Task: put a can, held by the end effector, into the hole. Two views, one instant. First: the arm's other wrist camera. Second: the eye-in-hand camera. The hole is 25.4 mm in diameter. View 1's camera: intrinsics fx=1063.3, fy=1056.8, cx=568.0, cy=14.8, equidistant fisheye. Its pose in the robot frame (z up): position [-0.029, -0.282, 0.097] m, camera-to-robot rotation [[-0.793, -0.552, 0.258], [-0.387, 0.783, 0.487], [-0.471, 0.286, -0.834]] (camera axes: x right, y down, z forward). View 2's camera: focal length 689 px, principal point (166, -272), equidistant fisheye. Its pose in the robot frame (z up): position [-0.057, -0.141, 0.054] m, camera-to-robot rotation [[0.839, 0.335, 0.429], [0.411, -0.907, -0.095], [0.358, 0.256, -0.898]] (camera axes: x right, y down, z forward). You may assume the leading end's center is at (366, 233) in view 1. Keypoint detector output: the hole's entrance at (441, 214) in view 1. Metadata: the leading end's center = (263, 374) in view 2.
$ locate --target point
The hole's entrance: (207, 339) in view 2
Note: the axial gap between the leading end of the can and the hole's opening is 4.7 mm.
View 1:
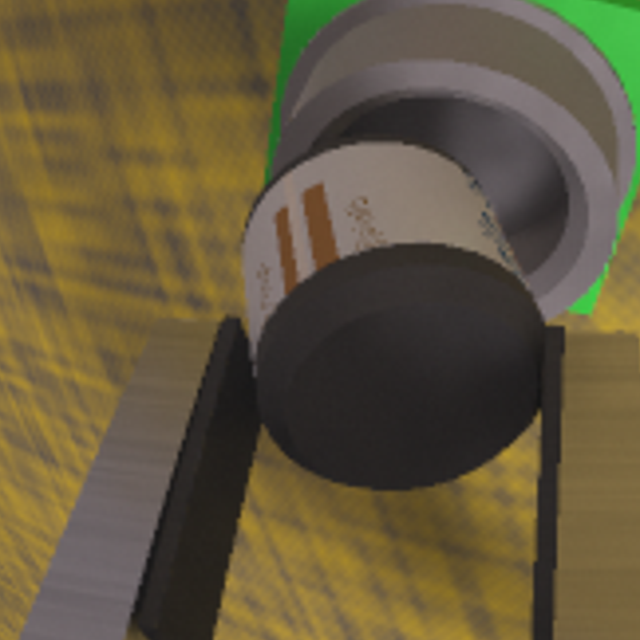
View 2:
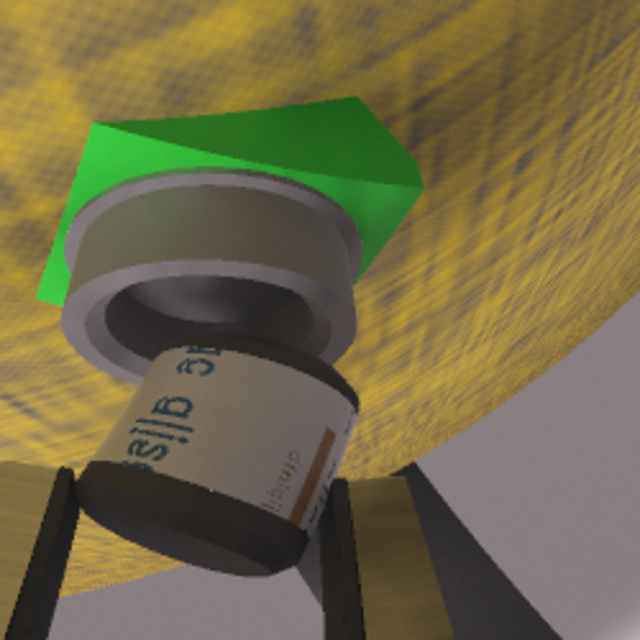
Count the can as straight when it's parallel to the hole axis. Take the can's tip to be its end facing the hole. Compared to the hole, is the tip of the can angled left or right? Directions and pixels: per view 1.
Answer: Left.

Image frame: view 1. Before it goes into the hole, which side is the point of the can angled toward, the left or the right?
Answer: It's angled toward the left.

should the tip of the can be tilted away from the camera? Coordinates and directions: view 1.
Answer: no
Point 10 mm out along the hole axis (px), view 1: (427, 278)
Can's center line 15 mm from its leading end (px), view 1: (392, 328)
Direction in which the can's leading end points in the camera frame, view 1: [-0.30, -0.37, 0.88]
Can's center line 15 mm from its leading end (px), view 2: (212, 476)
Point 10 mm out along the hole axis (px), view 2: (202, 406)
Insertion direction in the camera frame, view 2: [0.09, -0.14, 0.98]
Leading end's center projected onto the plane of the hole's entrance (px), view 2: (263, 344)
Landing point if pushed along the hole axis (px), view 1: (374, 205)

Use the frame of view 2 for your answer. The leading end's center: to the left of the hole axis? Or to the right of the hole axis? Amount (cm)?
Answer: 0.66 cm right

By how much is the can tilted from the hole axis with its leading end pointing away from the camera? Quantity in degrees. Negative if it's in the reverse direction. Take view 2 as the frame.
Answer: -2

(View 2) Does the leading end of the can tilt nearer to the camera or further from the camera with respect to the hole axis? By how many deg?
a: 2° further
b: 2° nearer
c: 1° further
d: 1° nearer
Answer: b
